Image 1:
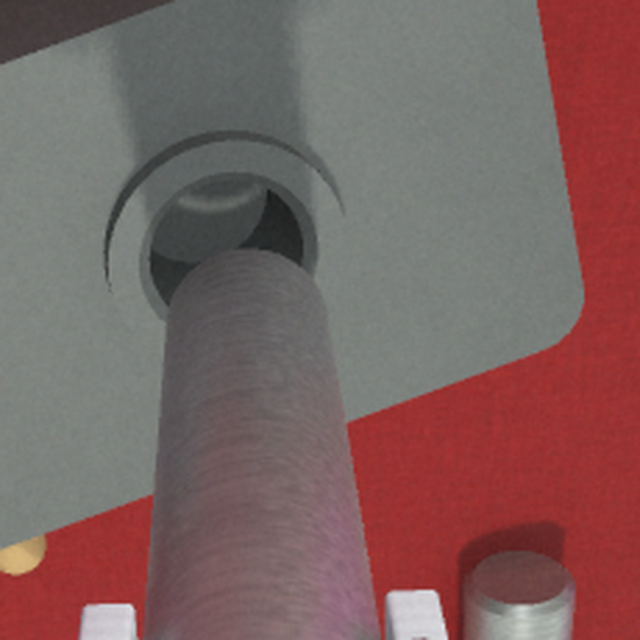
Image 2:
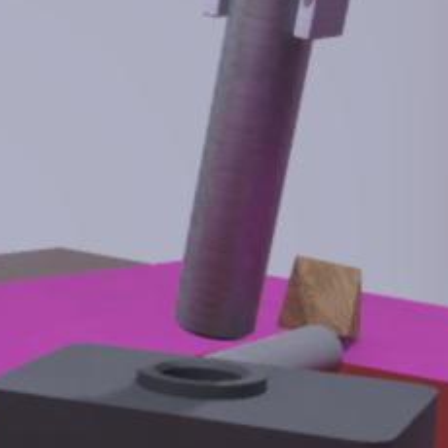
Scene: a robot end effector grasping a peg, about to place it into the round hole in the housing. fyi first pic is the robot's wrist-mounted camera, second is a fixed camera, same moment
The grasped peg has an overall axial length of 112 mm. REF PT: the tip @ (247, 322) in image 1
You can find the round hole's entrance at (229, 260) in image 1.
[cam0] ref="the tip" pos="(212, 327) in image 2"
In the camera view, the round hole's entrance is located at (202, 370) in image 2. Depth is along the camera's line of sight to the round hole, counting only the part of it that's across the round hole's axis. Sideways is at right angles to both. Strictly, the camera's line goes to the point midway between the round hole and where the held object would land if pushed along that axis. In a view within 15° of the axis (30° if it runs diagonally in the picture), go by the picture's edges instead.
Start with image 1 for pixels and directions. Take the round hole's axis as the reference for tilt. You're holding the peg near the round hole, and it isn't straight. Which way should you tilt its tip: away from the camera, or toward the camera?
toward
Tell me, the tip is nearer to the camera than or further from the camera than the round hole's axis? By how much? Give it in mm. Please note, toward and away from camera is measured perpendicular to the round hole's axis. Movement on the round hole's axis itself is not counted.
4 mm further
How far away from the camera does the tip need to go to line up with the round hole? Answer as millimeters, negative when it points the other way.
-4
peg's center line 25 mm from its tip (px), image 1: (250, 389)
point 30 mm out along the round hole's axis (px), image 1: (270, 344)
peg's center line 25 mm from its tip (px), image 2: (227, 251)
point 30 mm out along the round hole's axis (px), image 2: (207, 273)
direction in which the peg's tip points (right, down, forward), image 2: [-0.11, 0.93, 0.35]
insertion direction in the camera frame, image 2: [-0.02, 0.98, 0.18]
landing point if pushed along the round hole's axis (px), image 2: (210, 367)
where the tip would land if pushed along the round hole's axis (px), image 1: (231, 288)
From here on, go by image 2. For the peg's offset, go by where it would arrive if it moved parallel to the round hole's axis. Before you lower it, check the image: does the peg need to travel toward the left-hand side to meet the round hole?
Yes
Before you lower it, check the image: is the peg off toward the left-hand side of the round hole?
No
